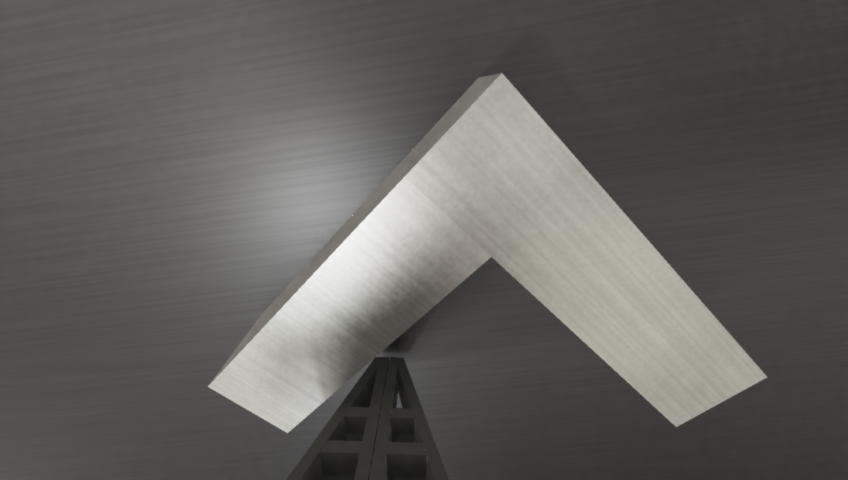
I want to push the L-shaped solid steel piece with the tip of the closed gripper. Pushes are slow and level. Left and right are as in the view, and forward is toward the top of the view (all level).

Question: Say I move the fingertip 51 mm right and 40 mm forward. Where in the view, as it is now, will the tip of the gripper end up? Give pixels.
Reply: (588, 248)

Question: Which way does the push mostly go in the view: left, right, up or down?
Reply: right

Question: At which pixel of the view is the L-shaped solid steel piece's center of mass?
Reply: (476, 272)

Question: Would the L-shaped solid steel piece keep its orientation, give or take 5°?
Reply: No.
